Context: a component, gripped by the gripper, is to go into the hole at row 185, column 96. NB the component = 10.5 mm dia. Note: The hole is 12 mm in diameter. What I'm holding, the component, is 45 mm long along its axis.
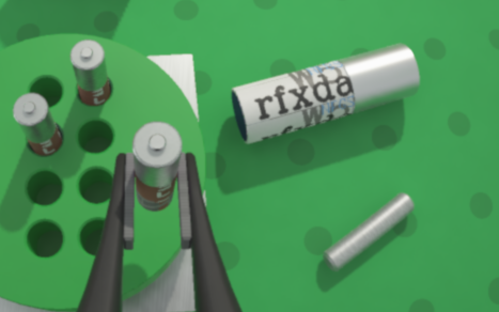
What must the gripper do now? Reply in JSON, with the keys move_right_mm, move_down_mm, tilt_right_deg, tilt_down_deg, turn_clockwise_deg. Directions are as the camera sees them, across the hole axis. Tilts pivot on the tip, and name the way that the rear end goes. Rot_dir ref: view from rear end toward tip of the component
{"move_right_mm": -18.5, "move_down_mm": -8.0, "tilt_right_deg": 0, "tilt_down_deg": 0, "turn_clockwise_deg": 0}
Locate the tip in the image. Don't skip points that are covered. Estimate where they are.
(154, 193)
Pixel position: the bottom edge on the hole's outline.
(96, 203)
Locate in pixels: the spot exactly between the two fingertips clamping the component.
(155, 157)
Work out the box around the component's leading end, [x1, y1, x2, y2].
[137, 176, 172, 211]
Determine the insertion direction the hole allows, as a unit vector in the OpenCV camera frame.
[0.02, 0.41, 0.91]
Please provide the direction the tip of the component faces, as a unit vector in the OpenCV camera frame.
[0.02, 0.41, 0.91]
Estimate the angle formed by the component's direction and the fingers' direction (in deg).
61 degrees
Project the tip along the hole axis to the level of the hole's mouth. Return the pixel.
(153, 209)
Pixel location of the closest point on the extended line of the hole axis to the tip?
(90, 167)
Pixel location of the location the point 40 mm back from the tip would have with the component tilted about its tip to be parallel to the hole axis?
(157, 149)
